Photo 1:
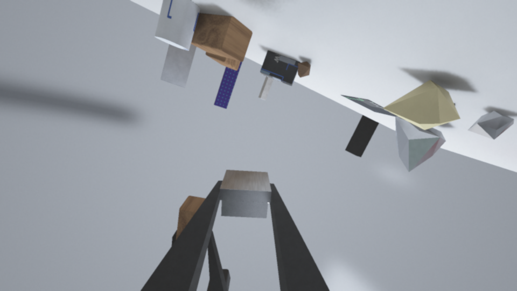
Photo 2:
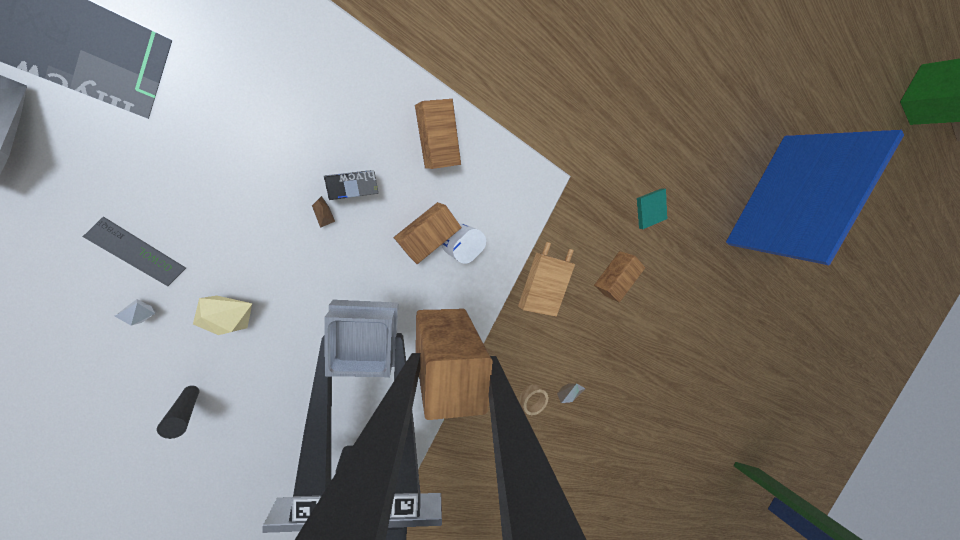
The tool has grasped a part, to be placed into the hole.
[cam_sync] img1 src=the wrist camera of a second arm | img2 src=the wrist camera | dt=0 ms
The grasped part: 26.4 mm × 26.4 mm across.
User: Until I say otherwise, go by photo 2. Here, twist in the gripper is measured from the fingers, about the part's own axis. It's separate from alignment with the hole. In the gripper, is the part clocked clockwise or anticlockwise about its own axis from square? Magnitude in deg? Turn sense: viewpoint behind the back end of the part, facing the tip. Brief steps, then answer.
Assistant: Across its tip, its midline runs from (415, 333) to (465, 331)
Square in the fingers, that would run from (415, 333) to (465, 331)
So it's rolled about 0°
Answer: 0°
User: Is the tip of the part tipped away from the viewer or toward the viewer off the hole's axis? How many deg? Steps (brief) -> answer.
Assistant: Tip at (441, 332)
50 mm back along its center line: (457, 386)
If it were straight, that would be at (443, 384)
The difference has a component of 0.0 px away from the viewer
At about 2.24 px/mm, that's 0.0 / 2.24 = 0.0 mm
Its back end leans asin(0.0 / 50) = 0° that way
Answer: 0°
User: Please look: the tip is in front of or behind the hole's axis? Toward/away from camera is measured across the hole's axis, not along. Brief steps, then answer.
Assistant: Photo 2: tip at (441, 332), hole at (358, 348)
Photo 1: tip at (197, 204), hole at (244, 204)
Let g be the gap along the axis, d the offset away from photo 2's camera, and s the offset to the right in photo 2
s ≈ 41.8 mm
In photo 2 it looks -21.2 mm out along the axis: 0.48 g + 0.86 d - 0.18 s = -21.2
In photo 1 it looks 1.6 mm out along the axis: 0.86 g + 0.51 d + 0.07 s = 1.6
Solving: g = 11.8 mm, d = -22.5 mm
Answer: In front
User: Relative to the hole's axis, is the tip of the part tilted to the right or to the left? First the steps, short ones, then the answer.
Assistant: Tip at (441, 332)
50 mm back along its center line: (457, 386)
If it were straight, that would be at (443, 384)
The difference has a component of 13.9 px to the right
At about 2.45 px/mm, that's 13.9 / 2.45 = 5.7 mm
Its back end leans asin(5.7 / 50) = 7° that way, so its tip points to the left
Answer: Left
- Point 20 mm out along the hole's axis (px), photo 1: (243, 225)
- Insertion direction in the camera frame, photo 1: [0.08, -0.97, -0.24]
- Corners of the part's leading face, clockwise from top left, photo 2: (416, 309), (466, 308), (464, 353), (415, 356)
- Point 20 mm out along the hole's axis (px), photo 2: (350, 366)
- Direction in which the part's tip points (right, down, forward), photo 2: [-0.23, -0.28, 0.93]
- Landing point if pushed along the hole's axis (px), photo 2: (440, 323)
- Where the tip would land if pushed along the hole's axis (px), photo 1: (197, 193)
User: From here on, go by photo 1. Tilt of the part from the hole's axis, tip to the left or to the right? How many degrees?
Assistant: 6° right
